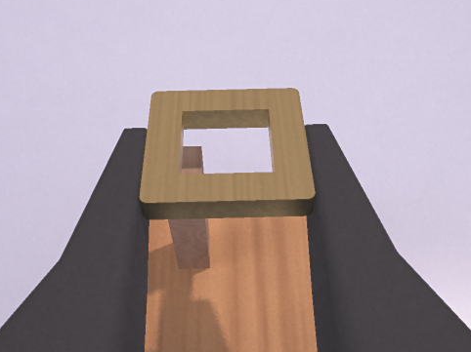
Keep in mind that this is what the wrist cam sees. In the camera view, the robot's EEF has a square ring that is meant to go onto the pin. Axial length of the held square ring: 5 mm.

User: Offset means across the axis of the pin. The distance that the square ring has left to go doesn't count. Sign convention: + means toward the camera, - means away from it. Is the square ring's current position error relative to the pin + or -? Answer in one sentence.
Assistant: The error is +.
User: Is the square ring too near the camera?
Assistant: Yes
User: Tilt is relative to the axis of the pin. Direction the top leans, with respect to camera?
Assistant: Away from the camera.
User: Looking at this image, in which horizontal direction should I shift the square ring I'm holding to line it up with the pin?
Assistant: To the left.
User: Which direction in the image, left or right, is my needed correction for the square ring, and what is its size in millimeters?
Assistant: Left, 8.7 mm
